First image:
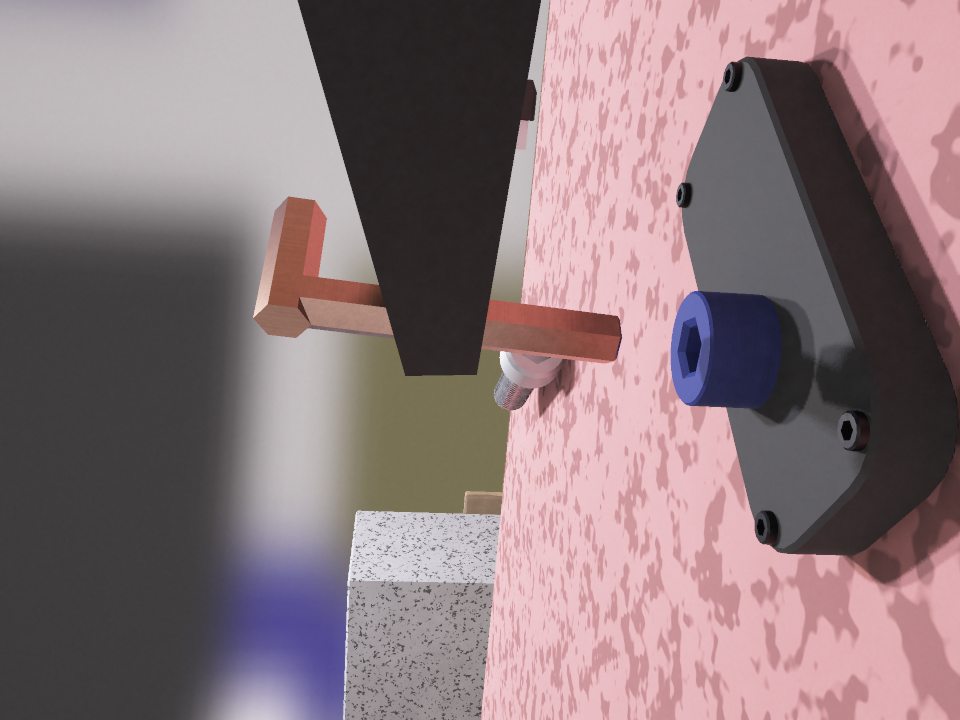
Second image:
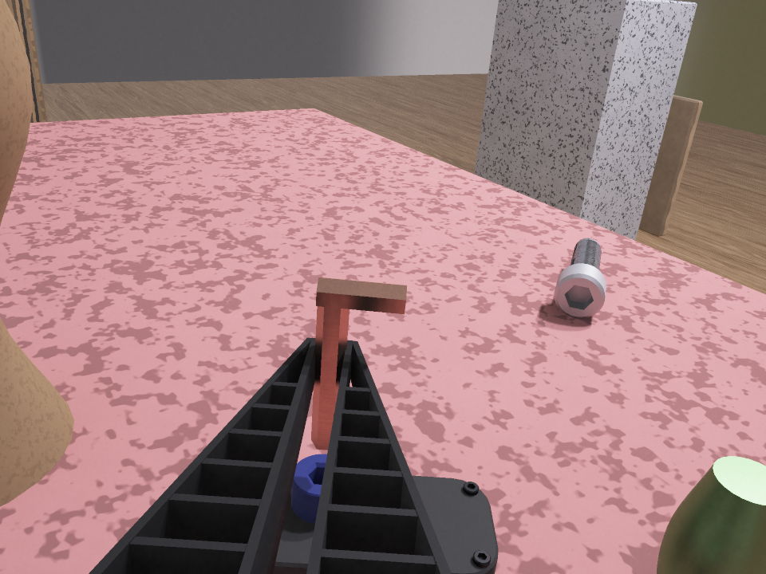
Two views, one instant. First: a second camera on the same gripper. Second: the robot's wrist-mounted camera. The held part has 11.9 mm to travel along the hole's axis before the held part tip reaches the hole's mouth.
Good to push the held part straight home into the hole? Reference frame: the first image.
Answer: No. Swing the held part's back end 4° down in the image and 4° away from the camera, pivoting on its tip. Shift the held part 0.6 mm down in the image. Then push it straight in.
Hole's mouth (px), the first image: x=688, y=348
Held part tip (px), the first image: x=614, y=340
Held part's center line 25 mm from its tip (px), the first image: x=453, y=320
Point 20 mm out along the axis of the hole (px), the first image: x=561, y=341
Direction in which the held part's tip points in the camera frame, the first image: [0.98, 0.11, 0.17]
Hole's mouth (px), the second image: x=322, y=473
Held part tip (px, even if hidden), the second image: x=325, y=442
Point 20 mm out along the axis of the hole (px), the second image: x=325, y=417
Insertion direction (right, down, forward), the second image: [-0.08, 0.90, 0.44]
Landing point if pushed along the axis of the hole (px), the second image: x=323, y=475
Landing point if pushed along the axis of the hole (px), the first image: x=689, y=344
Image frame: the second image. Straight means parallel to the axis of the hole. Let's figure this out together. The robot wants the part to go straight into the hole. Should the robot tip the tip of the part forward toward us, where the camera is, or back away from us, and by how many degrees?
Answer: Forward toward us, 5 degrees.
